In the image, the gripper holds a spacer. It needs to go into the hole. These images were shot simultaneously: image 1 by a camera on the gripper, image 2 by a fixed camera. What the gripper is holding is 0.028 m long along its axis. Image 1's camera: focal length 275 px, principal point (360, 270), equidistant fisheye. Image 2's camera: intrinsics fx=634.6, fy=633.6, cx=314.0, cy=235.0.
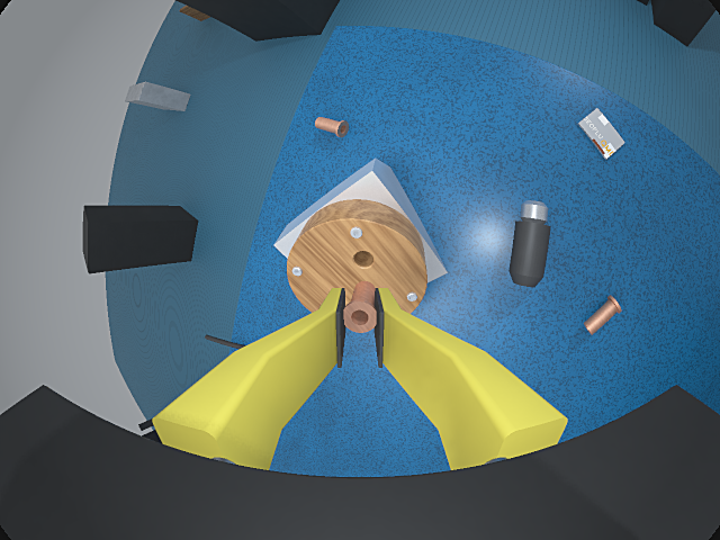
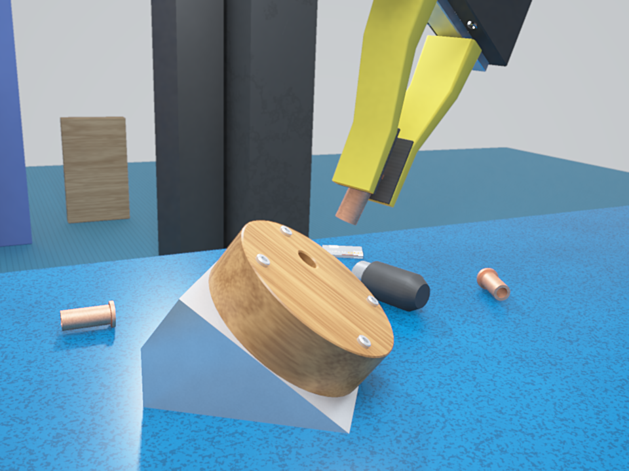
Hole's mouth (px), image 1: (363, 260)
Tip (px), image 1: (364, 291)
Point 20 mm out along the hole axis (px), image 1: (359, 282)
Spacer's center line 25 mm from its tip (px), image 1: (360, 314)
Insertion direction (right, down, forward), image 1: [0.11, -0.61, 0.78]
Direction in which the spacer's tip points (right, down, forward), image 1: [0.09, -0.33, 0.94]
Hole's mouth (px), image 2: (308, 259)
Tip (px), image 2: (345, 220)
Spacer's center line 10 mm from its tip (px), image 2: (354, 201)
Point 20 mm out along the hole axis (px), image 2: (333, 229)
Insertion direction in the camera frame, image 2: [-0.61, 0.73, 0.31]
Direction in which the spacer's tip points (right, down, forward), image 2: [-0.42, 0.90, 0.11]
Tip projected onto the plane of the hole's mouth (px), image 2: (312, 260)
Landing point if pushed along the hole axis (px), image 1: (369, 260)

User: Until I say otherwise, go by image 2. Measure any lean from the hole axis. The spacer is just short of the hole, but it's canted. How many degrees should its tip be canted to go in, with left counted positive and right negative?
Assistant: +15°

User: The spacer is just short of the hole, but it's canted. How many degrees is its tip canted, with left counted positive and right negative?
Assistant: -15°

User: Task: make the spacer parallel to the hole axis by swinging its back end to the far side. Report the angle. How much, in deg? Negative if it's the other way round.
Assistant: -12

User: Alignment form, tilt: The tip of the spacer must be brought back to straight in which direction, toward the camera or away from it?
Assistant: The tip must be brought back 12° away from the camera.

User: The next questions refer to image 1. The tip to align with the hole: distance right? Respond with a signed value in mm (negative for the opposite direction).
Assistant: -3
